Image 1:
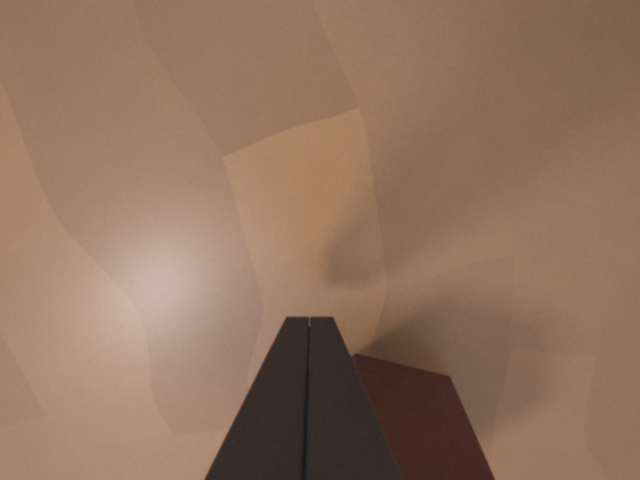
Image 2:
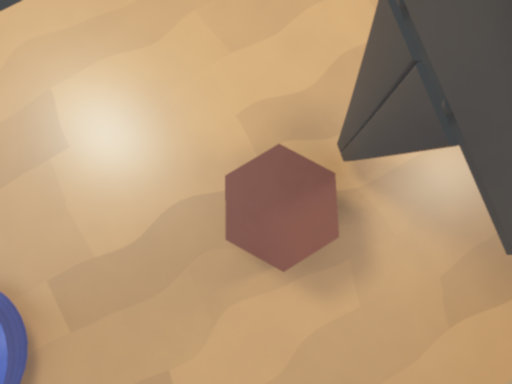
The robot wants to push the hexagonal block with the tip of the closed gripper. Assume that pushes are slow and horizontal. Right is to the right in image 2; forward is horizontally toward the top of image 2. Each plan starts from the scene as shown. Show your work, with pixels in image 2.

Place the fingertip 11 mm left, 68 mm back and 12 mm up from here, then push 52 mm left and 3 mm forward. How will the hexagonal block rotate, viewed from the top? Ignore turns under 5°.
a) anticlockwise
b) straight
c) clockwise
Center of mass: (278, 209)
Path: (340, 264) to (246, 259)
Looking along the push, its line passes 29 mm left of the center of mass.
Pushing on the left turns it clockwise.
Answer: c

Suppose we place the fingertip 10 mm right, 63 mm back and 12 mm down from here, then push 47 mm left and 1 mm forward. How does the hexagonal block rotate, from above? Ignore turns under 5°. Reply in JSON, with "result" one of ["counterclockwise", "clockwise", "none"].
Center of mass: (278, 209)
Path: (363, 253) to (288, 250)
Looking along the push, its line passes 24 mm left of the center of mass.
Pushing on the left turns it clockwise.
Answer: {"result": "clockwise"}

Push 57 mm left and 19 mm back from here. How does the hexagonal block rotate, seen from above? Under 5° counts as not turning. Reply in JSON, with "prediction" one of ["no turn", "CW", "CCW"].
Center of mass: (278, 209)
Path: (348, 150) to (257, 180)
Looking along the push, its line passes 22 mm right of the center of mass.
Pushing on the right turns it counterclockwise.
Answer: {"prediction": "CCW"}

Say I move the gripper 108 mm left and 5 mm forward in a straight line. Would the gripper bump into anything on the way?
Path of the gripper's tip: (348, 150) to (175, 143)
Height above the table: 16 mm to 16 mm
After 28 mm, a finger hits the hexagonal block at (305, 157).
Answer: Yes.

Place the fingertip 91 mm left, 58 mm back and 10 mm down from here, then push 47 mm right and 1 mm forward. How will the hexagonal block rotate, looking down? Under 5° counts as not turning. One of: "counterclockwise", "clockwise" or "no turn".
Center of mass: (278, 209)
Path: (202, 244) to (277, 243)
Looking along the push, its line passes 19 mm right of the center of mass.
Pushing on the right turns it counterclockwise.
Answer: counterclockwise

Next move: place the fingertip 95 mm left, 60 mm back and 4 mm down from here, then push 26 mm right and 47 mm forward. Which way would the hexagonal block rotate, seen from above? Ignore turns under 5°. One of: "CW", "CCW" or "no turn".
Center of mass: (278, 209)
Path: (194, 248) to (237, 172)
Looking along the push, its line passes 34 mm left of the center of mass.
Pushing on the left turns it clockwise.
Answer: CW
